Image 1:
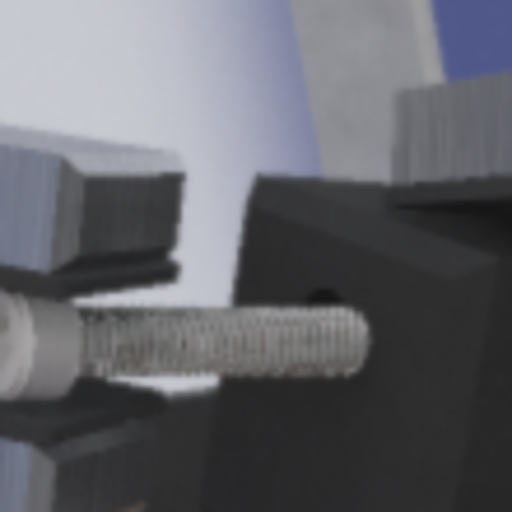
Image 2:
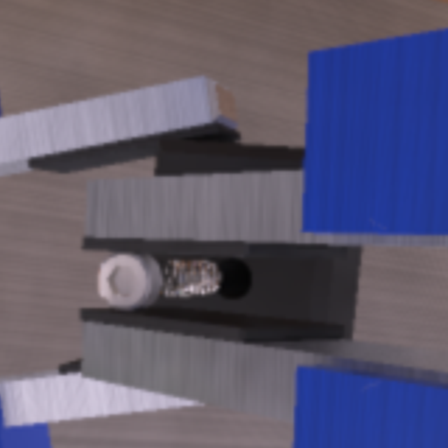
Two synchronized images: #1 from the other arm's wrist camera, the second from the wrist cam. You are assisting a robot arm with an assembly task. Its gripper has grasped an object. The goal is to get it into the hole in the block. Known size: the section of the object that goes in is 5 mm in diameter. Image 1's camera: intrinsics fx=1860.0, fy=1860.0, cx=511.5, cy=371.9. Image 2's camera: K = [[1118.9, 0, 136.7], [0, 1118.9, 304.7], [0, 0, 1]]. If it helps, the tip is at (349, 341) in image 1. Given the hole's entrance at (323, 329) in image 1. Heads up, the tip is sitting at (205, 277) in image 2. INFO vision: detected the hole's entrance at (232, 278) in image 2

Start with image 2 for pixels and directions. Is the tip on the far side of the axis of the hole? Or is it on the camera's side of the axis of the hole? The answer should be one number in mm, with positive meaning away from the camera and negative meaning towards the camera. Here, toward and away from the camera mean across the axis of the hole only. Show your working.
Image 2: tip at (205, 277), hole at (232, 278)
Image 1: tip at (349, 341), hole at (323, 329)
Let g be the gap along the axis, d the offset away from image 2's camera, and s the offset downward in image 2
s ≈ -0.4 mm
In image 2 it looks 4.1 mm out along the axis: 0.34 g + 0.94 d = 4.1
In image 1 it looks -2.0 mm out along the axis: 0.79 g - 0.62 d - 0.07 s = -2.0
Solving: g = 0.7 mm, d = 4.1 mm
Answer: 4.1
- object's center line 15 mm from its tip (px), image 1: (182, 341)
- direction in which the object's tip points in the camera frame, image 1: [0.72, -0.01, 0.69]
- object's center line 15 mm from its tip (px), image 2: (166, 279)
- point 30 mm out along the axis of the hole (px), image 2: (151, 283)
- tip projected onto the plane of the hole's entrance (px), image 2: (207, 277)
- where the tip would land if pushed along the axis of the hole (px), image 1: (356, 341)
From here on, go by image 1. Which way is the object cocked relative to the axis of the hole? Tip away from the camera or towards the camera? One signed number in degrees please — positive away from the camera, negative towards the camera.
0
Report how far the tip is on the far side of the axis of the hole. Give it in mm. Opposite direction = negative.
-4.0
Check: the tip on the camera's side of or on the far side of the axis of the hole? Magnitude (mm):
4.0 mm to the camera's side
